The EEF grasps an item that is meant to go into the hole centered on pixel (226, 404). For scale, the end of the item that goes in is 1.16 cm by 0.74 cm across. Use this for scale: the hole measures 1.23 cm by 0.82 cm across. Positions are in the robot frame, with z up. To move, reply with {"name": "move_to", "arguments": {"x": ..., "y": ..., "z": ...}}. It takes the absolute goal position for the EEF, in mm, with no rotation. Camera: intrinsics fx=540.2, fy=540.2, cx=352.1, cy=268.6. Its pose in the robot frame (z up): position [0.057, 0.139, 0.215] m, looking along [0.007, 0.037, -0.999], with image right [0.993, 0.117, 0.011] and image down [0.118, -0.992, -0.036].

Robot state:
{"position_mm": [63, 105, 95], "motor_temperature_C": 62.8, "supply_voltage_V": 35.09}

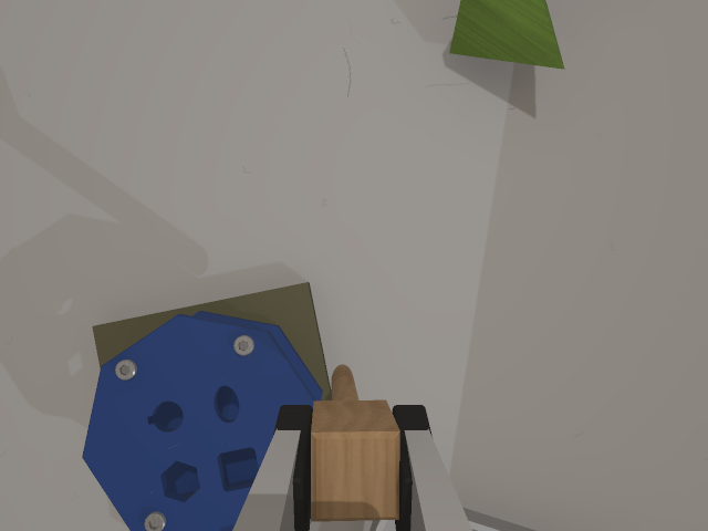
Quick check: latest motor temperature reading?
62.8 C
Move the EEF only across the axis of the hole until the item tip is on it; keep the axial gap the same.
{"name": "move_to", "arguments": {"x": 25, "y": 93, "z": 95}}
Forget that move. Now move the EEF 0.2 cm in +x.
{"name": "move_to", "arguments": {"x": 65, "y": 105, "z": 95}}
